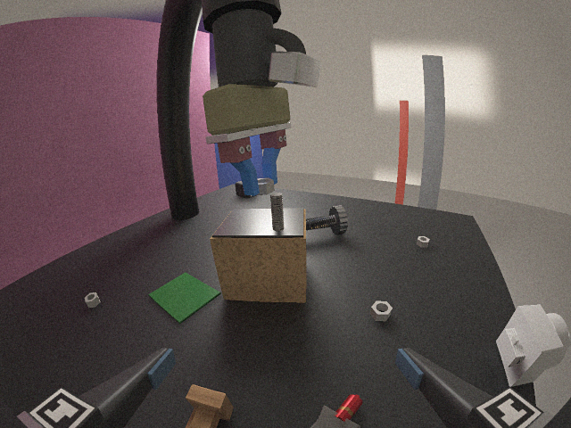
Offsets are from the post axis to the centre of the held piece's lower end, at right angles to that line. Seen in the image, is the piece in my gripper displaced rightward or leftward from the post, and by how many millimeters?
Leftward, 12.1 mm
